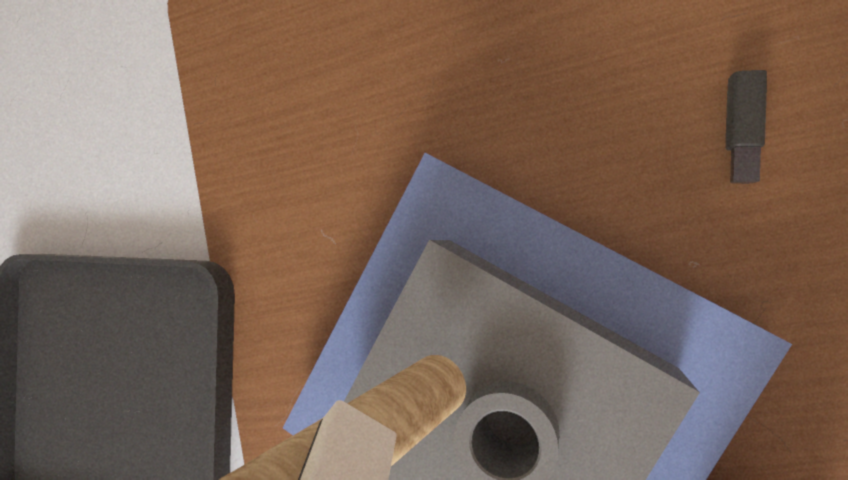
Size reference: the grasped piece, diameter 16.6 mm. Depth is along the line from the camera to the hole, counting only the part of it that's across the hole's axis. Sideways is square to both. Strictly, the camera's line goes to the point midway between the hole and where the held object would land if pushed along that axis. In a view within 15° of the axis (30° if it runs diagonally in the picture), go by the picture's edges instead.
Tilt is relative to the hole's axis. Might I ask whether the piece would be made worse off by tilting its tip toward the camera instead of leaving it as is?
Yes
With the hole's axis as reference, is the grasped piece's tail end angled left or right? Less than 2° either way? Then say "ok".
left
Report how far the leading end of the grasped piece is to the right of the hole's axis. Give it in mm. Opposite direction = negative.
-23.9
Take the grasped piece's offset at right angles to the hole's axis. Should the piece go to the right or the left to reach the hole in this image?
The right
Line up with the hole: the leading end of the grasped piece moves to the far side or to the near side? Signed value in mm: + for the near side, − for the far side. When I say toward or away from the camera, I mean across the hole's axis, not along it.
-5.7
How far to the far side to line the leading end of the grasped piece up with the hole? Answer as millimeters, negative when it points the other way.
5.7
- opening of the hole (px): (504, 445)
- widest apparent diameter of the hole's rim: 71 px
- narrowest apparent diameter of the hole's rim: 64 px
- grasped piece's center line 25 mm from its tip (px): (392, 417)
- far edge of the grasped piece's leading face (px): (426, 407)
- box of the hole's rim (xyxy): [471, 411, 538, 479]
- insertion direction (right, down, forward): [0.26, 0.00, 0.97]
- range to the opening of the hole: 16.4 cm
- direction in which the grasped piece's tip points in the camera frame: [0.46, -0.09, 0.88]
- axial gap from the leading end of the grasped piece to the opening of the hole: 4.0 mm
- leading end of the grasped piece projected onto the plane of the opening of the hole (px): (441, 380)
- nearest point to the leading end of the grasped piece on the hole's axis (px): (502, 450)
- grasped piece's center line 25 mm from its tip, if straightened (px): (413, 410)
